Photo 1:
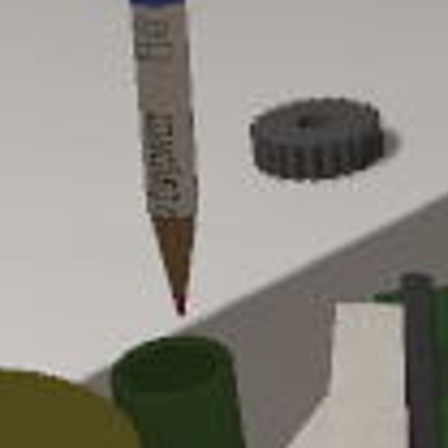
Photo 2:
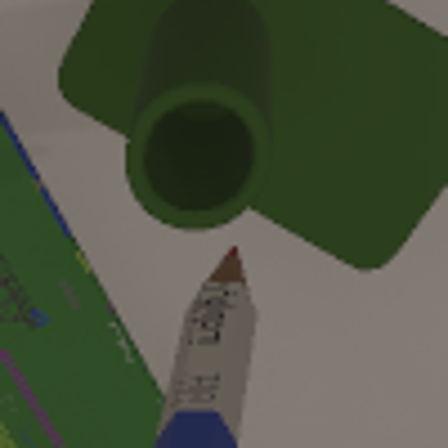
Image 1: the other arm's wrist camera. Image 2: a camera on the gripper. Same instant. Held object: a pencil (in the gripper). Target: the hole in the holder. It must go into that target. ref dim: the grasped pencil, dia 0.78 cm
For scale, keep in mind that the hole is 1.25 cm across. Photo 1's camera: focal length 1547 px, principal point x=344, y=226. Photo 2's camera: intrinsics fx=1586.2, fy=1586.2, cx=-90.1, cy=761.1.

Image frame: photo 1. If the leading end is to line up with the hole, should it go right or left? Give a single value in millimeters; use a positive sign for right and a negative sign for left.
-2.4
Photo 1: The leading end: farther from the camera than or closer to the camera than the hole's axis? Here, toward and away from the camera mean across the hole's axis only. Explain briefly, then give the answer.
Photo 1: leading end at x=181, y=316, hole at x=171, y=365
Photo 2: leading end at x=233, y=249, hole at x=198, y=159
Let g be the gap along the axis, d the offset away from photo 1's camera, and s the offset to the right in photo 1
s ≈ 2.4 mm
In photo 1 it looks 6.6 mm out along the axis: 0.86 g + 0.51 d = 6.6
In photo 2 it looks 5.2 mm across the axis (right is positive): 0.65 d - 0.76 s = 5.2
Solving: g = 1.3 mm, d = 10.8 mm
So: Farther
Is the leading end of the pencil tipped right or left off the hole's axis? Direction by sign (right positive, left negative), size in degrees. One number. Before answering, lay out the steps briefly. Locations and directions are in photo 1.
Leading end at x=181, y=316
30 mm back along its center line: x=167, y=121
If it were straight, that would be at x=151, y=122
The difference has a component of 15.7 px right
At about 7.6 px/mm, that's 15.7 / 7.6 = 2.1 mm
Its tail end leans asin(2.1 / 30) = 4° that way, so its leading end points left
So: -4
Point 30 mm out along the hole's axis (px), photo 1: x=138, y=165
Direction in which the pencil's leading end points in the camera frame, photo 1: [0.02, 0.89, 0.45]
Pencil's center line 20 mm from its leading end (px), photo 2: x=219, y=321
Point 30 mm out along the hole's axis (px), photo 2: x=188, y=253
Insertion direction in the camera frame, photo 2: [0.17, -0.61, 0.77]
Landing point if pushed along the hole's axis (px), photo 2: x=234, y=245
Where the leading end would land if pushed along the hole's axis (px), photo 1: x=182, y=323
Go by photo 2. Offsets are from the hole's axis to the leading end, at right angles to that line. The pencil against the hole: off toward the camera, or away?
away
